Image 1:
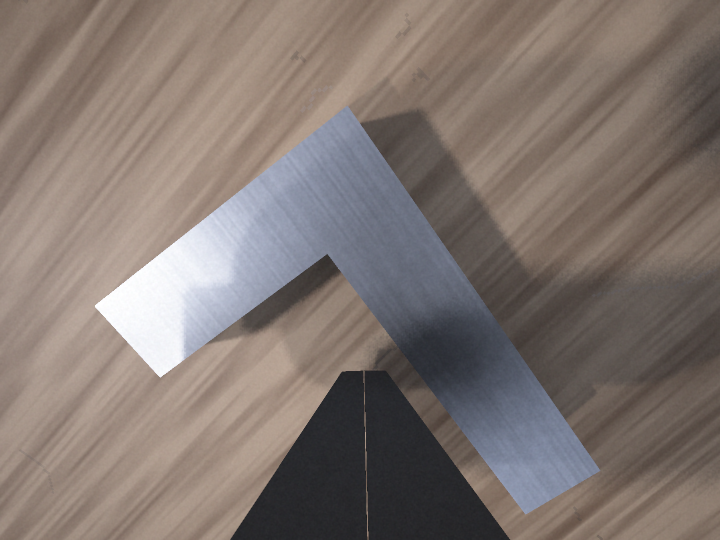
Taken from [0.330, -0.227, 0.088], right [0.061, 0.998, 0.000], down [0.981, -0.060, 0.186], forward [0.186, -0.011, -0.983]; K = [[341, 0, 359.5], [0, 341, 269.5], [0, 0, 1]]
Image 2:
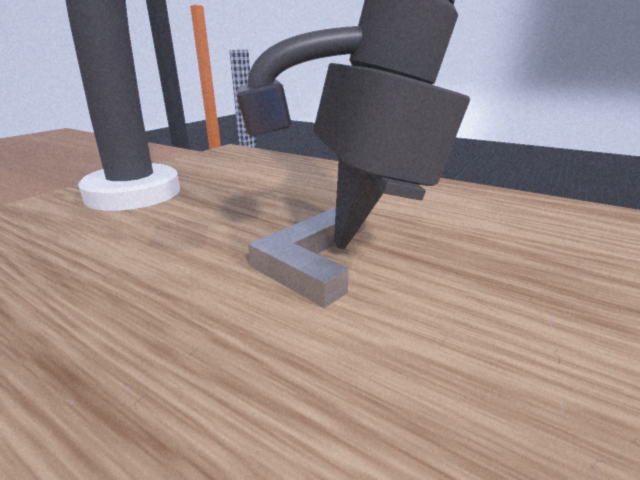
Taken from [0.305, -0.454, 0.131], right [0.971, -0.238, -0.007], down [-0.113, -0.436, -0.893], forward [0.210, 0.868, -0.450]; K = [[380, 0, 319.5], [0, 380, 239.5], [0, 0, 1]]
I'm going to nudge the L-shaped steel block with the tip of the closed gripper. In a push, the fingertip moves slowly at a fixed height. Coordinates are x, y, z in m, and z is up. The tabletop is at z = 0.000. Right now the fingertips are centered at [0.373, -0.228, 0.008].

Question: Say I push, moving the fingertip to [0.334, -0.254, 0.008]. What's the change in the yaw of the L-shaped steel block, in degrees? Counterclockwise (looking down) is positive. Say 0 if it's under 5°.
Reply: -13

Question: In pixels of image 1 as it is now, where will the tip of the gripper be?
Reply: [243, 228]

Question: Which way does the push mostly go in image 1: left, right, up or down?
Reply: up

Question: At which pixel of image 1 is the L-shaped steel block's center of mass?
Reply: [371, 305]

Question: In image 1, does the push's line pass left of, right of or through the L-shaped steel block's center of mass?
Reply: Left of it
